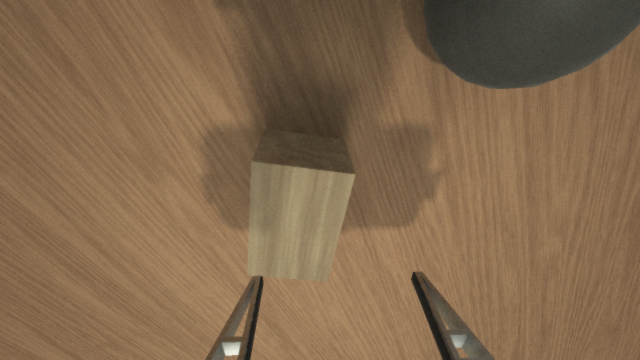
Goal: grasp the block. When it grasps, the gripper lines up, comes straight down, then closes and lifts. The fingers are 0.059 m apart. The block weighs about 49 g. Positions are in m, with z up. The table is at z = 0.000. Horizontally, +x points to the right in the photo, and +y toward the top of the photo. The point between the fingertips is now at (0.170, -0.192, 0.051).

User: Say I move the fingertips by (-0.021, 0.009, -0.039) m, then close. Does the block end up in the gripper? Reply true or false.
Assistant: true

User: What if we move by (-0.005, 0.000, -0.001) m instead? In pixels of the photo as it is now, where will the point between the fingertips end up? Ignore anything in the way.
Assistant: (325, 274)

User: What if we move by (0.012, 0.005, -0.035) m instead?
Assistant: (355, 213)

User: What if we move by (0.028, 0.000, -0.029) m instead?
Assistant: (390, 228)
